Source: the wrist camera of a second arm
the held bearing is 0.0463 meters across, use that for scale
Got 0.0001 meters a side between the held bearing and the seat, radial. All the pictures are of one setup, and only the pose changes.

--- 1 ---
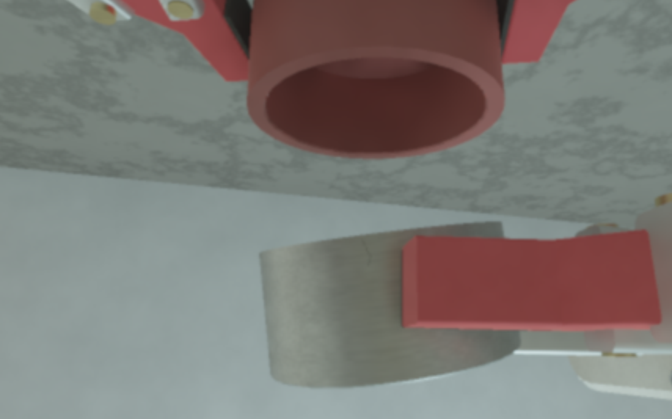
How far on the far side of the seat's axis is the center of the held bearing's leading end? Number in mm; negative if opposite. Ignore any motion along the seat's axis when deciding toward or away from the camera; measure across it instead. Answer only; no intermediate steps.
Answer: -3
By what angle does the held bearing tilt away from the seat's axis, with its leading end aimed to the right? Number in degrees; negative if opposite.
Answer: -6
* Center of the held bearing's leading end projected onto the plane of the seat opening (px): [378, 110]
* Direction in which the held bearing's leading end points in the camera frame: [-0.13, -0.98, 0.14]

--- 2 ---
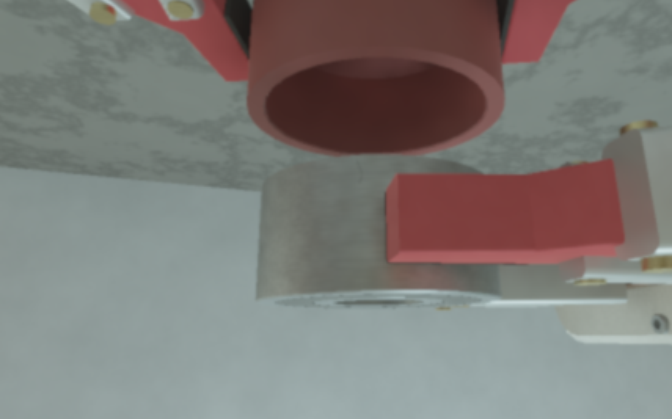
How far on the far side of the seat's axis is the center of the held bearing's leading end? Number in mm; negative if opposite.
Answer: 0
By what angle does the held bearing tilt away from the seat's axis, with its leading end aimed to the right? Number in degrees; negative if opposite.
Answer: 0
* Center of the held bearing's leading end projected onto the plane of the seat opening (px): [375, 116]
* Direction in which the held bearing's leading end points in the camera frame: [-0.01, -0.96, 0.28]

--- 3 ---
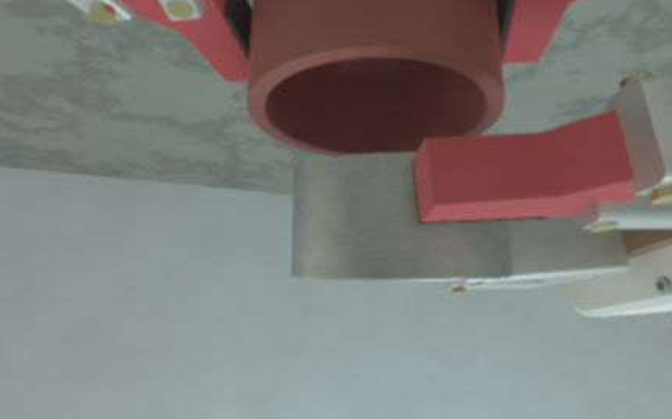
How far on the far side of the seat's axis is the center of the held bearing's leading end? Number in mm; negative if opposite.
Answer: 5
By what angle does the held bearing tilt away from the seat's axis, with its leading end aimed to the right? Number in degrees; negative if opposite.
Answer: 1
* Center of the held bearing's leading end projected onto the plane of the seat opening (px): [399, 125]
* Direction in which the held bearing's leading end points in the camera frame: [0.00, -0.99, 0.13]

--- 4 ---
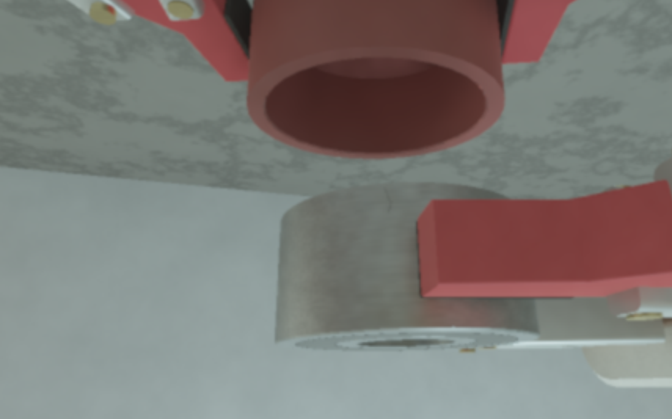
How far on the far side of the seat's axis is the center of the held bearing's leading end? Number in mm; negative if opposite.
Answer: -3
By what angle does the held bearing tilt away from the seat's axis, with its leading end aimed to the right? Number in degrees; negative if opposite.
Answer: -1
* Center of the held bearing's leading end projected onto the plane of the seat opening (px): [397, 109]
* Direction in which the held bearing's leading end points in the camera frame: [-0.02, -0.93, 0.36]

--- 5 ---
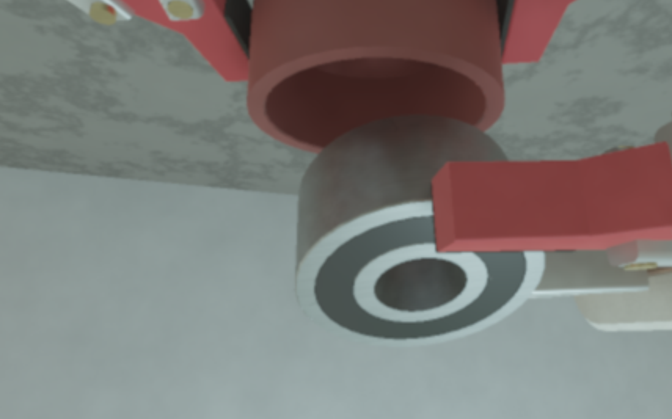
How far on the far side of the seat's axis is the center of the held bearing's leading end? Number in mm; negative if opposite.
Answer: 6
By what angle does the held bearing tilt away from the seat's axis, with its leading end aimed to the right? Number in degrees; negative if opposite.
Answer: -5
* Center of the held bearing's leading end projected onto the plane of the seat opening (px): [403, 126]
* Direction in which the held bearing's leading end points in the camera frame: [-0.08, -0.71, 0.70]

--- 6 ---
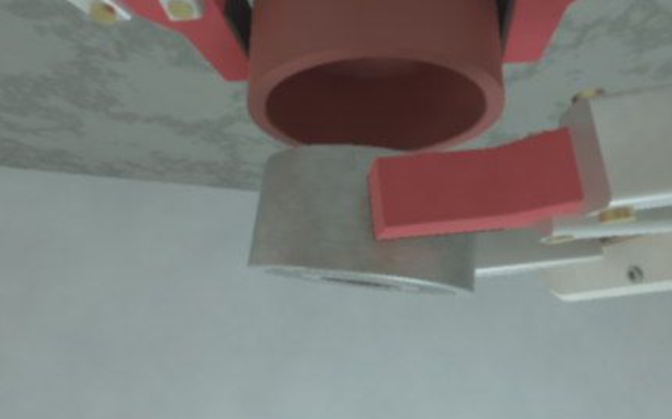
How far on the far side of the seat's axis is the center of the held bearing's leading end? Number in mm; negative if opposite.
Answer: 5
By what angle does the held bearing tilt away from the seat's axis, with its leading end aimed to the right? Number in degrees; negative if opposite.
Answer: 7
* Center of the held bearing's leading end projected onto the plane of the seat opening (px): [371, 126]
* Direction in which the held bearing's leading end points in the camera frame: [0.11, -0.96, 0.24]

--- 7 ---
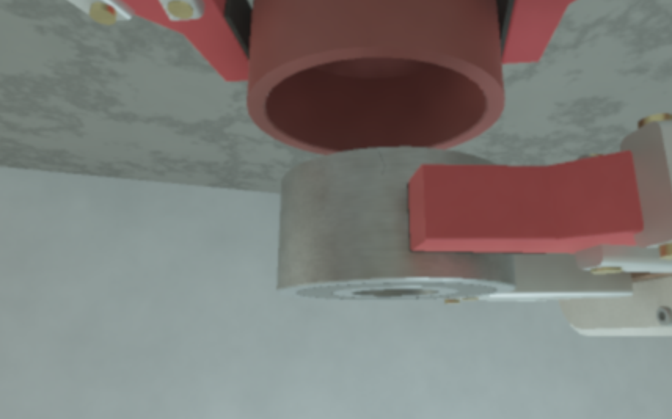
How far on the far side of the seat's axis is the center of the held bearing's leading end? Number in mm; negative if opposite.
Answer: 2
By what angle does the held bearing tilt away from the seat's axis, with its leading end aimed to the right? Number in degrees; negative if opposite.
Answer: 0
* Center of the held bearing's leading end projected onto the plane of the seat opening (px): [391, 119]
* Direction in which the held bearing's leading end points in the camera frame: [-0.01, -0.96, 0.28]

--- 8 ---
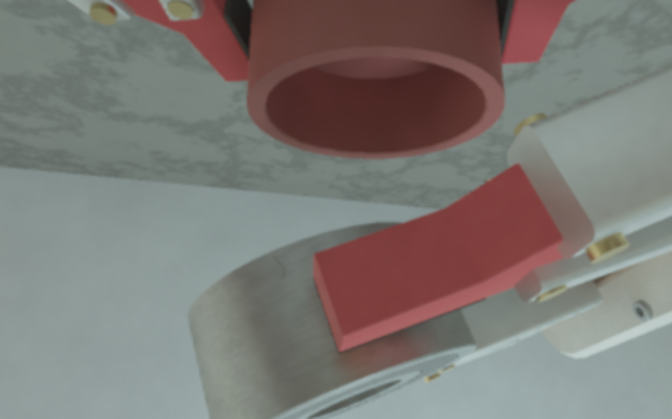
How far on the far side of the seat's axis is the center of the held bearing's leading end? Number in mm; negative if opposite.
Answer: -2
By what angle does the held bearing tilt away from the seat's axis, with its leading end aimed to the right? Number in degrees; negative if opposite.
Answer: -20
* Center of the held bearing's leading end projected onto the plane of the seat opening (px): [318, 112]
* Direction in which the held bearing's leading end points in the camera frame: [-0.36, -0.84, 0.42]
